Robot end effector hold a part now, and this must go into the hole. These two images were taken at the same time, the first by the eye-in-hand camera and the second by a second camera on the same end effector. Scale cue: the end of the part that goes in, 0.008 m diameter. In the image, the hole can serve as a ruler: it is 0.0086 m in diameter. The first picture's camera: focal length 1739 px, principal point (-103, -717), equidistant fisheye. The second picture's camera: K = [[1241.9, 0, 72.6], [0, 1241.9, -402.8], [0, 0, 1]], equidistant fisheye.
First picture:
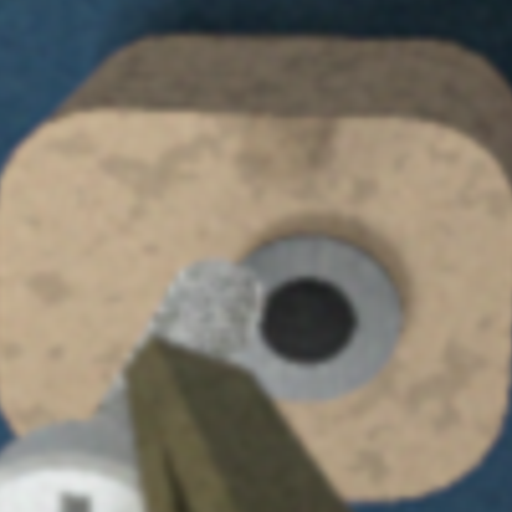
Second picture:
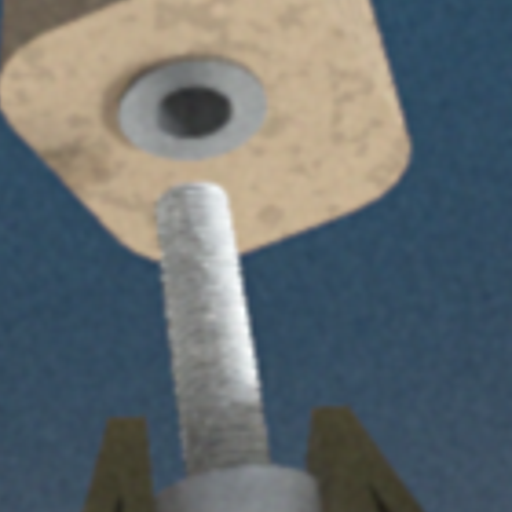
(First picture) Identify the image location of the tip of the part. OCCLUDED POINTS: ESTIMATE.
(216, 299)
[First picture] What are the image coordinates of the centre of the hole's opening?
(307, 321)
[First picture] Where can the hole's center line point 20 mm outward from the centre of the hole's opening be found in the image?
(271, 420)
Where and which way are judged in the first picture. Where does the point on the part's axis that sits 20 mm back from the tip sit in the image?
(161, 405)
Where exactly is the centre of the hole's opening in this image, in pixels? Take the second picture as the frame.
(193, 113)
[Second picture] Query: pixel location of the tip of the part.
(190, 203)
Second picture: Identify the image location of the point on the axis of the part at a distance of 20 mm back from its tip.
(212, 354)
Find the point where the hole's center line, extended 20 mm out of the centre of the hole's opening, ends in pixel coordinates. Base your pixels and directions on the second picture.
(208, 259)
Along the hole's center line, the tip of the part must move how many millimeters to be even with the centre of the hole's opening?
6.2 mm
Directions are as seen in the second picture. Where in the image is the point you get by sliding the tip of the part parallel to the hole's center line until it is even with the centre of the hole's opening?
(186, 161)
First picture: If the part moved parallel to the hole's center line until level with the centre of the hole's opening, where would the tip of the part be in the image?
(229, 273)
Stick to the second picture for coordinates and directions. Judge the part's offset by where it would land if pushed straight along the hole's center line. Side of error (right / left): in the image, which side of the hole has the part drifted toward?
Left
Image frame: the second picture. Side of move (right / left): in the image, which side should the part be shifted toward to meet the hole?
Right
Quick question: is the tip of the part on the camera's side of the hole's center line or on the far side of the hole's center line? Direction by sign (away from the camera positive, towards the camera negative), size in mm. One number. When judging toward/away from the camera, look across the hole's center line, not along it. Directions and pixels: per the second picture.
7.9
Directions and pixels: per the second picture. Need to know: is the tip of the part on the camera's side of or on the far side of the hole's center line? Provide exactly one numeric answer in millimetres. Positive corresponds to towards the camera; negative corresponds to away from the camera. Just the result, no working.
-7.9
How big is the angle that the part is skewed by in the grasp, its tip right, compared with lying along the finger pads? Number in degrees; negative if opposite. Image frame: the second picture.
-2
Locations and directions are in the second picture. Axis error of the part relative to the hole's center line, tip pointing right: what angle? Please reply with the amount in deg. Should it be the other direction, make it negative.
-2
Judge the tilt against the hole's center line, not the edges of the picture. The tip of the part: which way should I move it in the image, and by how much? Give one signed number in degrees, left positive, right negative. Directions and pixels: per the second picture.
-2°
